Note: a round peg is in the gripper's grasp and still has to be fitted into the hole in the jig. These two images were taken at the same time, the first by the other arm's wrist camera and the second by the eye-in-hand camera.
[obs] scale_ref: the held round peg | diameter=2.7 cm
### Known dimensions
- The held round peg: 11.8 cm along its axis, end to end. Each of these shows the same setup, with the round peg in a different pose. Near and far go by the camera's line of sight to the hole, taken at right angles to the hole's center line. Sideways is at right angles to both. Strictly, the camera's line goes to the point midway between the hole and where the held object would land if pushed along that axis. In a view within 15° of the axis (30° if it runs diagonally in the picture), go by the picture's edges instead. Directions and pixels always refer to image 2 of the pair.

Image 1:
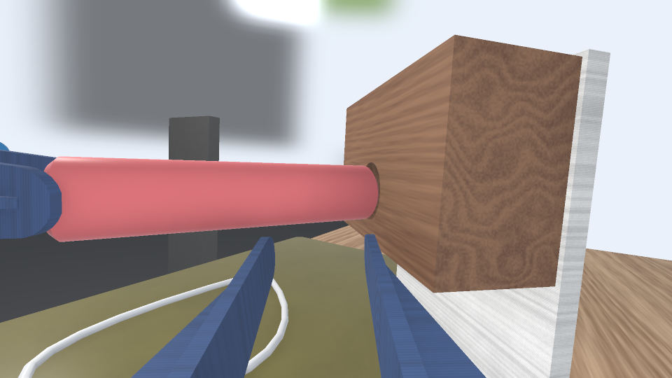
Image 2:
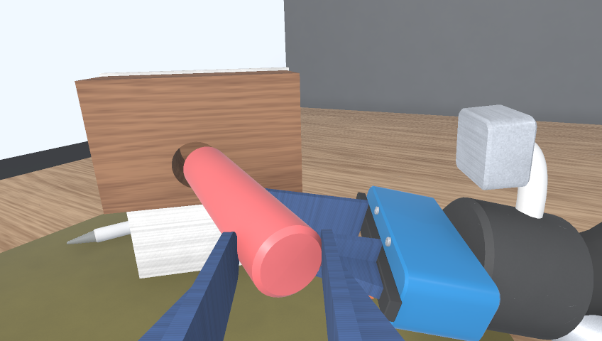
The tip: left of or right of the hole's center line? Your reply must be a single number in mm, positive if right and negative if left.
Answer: 4.9
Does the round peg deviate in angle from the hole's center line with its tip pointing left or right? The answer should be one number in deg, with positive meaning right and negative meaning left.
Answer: -15.8
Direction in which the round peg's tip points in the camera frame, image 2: [-0.47, -0.29, 0.84]

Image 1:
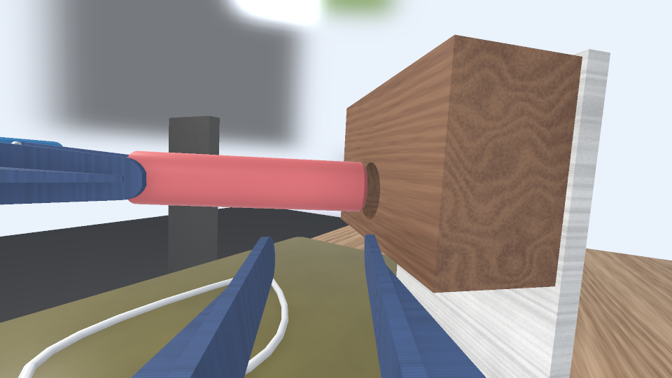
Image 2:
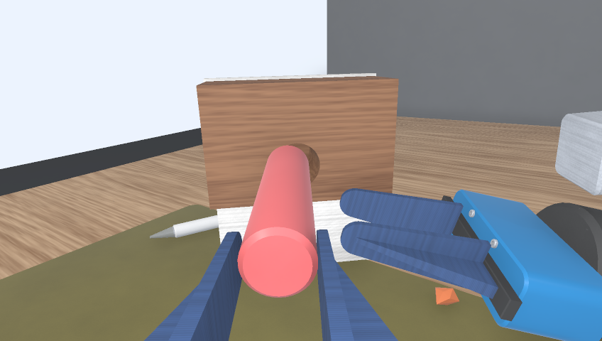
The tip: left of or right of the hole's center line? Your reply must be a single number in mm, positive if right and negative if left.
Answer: -5.3
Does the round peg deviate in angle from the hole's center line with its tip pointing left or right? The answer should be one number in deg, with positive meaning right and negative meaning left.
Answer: 6.9
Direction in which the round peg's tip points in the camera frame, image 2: [0.00, -0.31, 0.95]

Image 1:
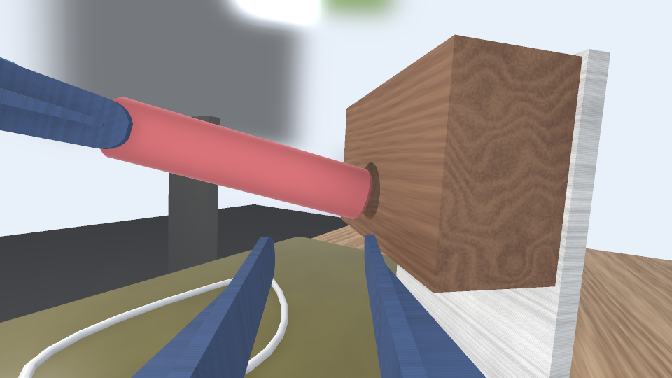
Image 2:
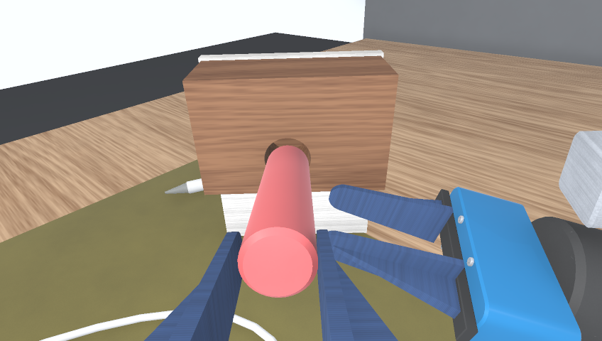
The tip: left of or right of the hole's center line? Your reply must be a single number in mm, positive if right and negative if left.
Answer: 0.3
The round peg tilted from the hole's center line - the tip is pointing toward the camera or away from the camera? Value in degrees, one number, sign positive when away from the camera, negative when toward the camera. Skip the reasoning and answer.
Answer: 13.0
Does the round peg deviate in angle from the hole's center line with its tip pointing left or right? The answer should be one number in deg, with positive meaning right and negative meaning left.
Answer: 1.2
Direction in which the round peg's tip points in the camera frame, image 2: [0.00, -0.31, 0.95]

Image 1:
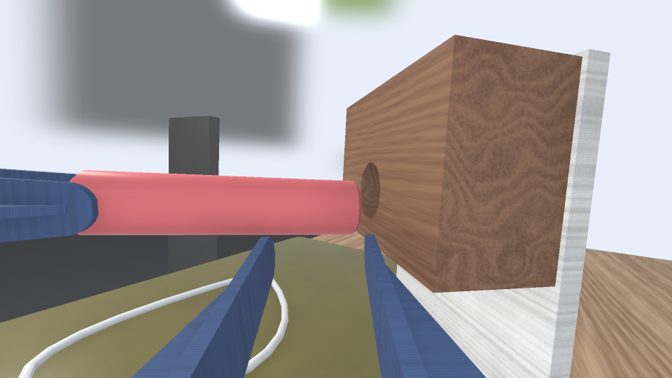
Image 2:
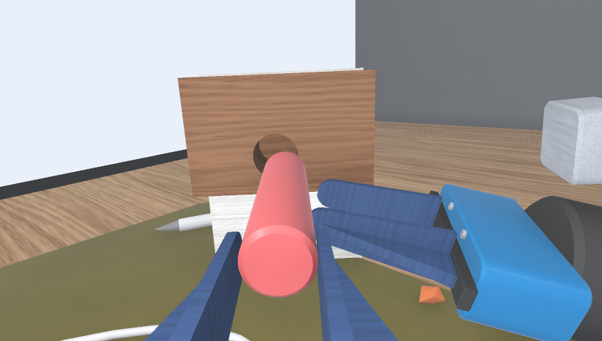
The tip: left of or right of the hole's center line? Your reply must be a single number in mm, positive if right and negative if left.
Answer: 6.3
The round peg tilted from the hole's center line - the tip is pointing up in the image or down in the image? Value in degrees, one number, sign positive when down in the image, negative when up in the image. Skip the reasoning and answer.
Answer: 0.0
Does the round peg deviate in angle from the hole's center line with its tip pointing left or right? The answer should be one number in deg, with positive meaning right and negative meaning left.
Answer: 0.0
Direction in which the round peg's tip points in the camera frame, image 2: [-0.02, -0.27, 0.96]
